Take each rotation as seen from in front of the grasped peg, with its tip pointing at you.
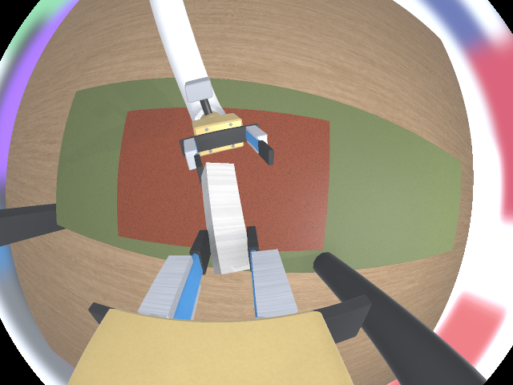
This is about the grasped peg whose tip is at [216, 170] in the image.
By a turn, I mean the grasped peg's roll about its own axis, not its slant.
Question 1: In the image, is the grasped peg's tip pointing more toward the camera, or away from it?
Away
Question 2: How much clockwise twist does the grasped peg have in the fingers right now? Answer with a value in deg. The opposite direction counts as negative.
-24
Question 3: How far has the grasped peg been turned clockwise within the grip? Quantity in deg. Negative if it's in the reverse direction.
-24
